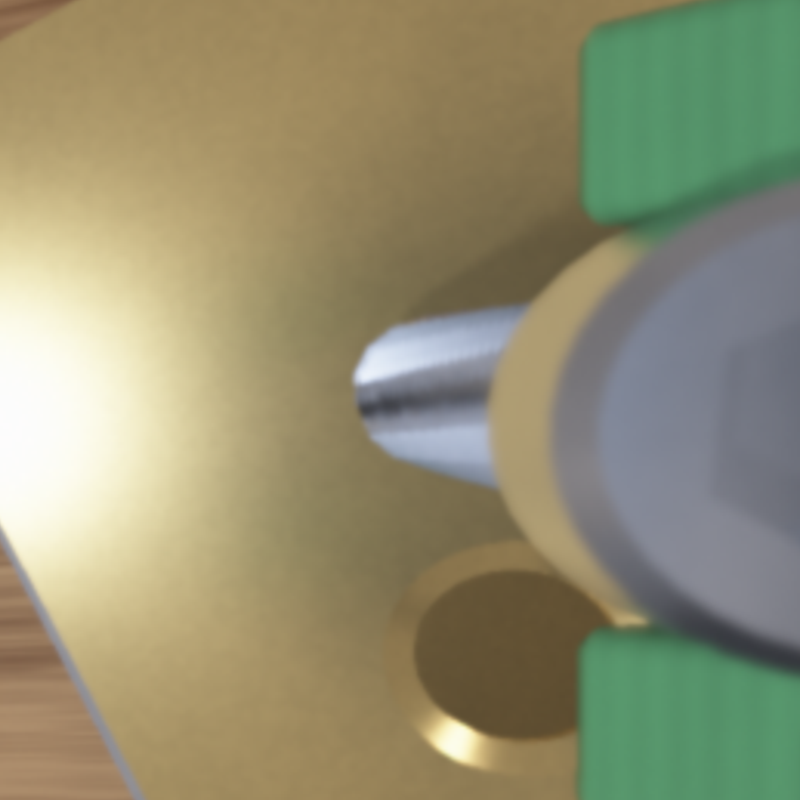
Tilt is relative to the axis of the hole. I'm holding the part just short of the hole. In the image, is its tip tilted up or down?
Up
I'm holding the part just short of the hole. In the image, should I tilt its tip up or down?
Down
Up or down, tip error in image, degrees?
Up 3°
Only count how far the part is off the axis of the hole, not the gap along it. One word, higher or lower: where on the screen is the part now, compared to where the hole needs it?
higher
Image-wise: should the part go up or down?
Down
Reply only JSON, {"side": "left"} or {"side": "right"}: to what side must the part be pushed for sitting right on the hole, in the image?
{"side": "right"}
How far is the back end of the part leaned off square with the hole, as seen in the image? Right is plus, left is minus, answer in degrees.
-3°
